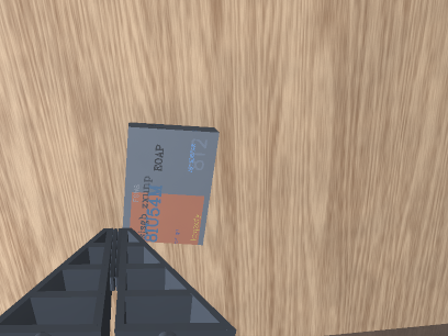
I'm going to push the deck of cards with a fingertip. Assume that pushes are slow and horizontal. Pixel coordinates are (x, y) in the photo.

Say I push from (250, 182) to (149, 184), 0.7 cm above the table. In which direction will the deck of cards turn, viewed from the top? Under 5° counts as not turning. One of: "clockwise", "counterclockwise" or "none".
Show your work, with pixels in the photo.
In the photo, it goes mostly left.
The center of mass is at (166, 185).
The push's line passes through the center of mass.
Pushing left, through the center of mass, slides it with almost no turn.
Answer: none
